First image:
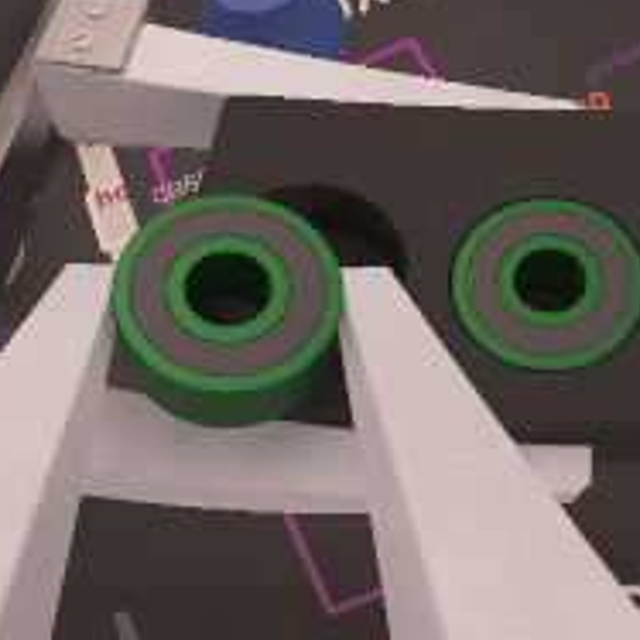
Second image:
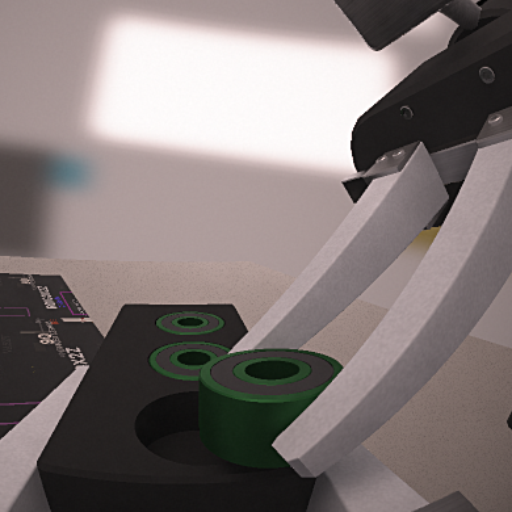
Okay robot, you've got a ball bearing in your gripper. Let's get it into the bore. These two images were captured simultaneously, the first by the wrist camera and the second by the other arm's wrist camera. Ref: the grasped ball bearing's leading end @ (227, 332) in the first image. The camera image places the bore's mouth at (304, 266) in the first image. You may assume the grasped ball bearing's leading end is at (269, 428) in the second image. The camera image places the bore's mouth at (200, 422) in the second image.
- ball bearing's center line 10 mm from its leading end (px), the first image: (227, 299)
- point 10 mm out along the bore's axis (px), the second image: (201, 384)
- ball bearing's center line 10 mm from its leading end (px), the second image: (271, 384)
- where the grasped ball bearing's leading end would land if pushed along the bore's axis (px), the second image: (267, 440)
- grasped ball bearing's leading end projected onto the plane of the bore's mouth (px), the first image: (229, 341)
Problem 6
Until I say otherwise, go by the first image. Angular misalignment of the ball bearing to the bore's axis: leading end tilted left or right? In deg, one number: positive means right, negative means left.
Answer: -7
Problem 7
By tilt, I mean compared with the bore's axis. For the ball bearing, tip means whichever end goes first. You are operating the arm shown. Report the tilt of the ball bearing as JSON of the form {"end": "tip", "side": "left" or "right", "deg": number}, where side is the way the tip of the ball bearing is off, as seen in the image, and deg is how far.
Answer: {"end": "tip", "side": "left", "deg": 7}
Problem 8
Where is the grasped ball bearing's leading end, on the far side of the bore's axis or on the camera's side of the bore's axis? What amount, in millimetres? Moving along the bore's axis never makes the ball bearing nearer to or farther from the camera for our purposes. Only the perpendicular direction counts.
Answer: camera's side, 9 mm
